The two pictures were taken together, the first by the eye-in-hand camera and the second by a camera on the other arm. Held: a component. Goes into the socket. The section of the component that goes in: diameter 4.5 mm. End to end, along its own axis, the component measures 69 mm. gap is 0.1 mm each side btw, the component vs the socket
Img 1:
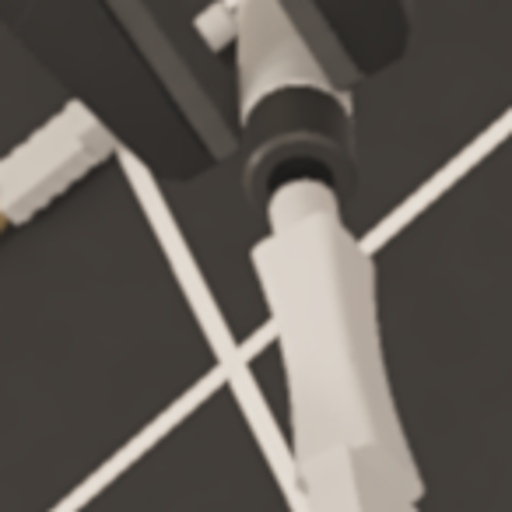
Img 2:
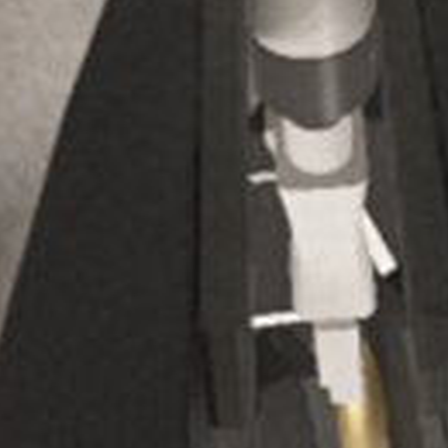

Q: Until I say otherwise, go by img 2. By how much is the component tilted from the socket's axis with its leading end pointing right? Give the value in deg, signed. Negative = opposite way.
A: -1
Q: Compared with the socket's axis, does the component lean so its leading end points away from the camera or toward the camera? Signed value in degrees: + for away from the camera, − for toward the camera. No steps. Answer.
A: -9
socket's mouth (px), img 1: (301, 184)
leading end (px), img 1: (302, 204)
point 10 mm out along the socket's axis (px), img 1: (307, 276)
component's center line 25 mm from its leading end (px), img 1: (360, 490)
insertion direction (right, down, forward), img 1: [-0.06, -0.78, 0.63]
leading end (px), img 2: (315, 104)
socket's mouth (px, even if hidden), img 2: (314, 81)
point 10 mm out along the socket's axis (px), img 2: (321, 180)
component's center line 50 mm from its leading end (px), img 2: (345, 409)
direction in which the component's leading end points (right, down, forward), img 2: [-0.08, -0.53, -0.85]
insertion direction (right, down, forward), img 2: [-0.07, -0.66, -0.75]
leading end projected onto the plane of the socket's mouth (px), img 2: (314, 81)
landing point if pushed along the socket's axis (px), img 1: (301, 185)
